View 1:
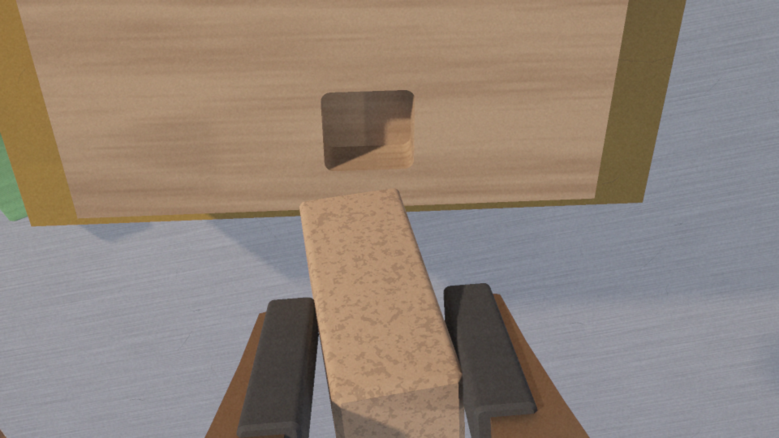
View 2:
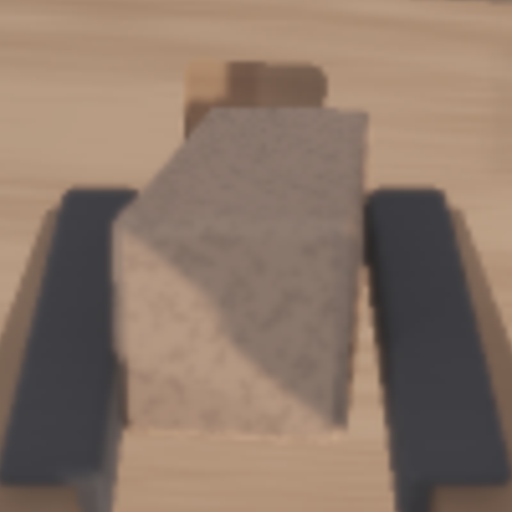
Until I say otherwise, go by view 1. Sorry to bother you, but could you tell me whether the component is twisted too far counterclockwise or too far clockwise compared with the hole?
Counterclockwise
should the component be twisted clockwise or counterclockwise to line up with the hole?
clockwise
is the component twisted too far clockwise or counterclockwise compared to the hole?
counterclockwise
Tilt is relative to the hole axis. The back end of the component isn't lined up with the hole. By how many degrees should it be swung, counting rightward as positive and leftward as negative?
-7°
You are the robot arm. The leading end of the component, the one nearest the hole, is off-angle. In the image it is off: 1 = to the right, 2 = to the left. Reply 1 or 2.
2
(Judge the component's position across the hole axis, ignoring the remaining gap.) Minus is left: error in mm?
-4 mm
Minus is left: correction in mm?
4 mm
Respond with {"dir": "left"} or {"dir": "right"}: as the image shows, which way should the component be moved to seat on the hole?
{"dir": "right"}
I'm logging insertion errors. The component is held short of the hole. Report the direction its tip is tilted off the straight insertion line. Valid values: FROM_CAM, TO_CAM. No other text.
FROM_CAM
